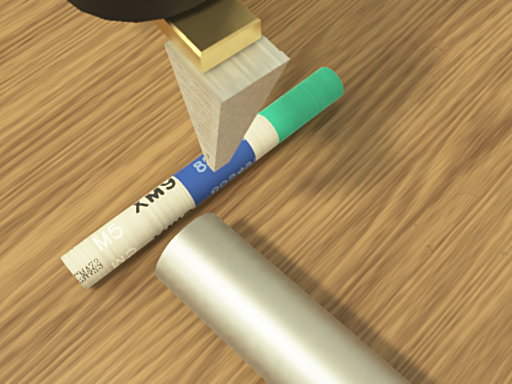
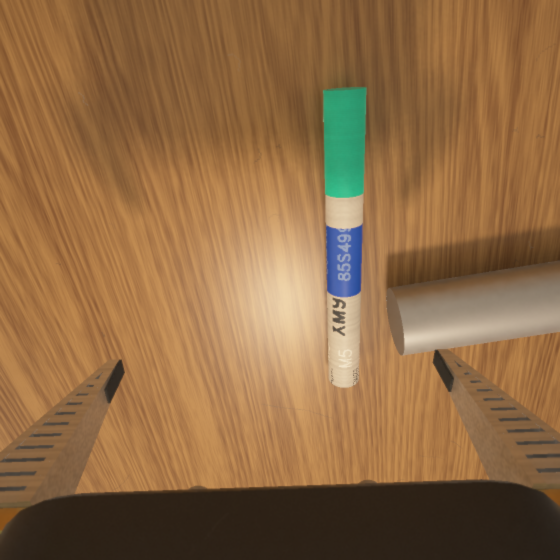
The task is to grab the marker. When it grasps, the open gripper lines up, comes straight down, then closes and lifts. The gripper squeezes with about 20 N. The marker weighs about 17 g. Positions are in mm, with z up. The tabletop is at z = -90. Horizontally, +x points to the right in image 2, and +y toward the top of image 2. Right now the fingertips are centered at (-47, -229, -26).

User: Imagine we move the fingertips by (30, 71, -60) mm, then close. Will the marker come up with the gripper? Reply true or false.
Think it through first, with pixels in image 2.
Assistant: Open fingertips: (215, 128) and (485, 121)
Their height above the table: 3 mm
Way in: clear.
The fingers overlap it by 13 mm from their tips.
Width at the pads: 15 mm
Once gripped, the pads press on it head-on.
Weight: about 17 g
Center of mass: (344, 256), 56 mm horizontally from the middle of where it's gripped
The pads can hold that.
Answer: true
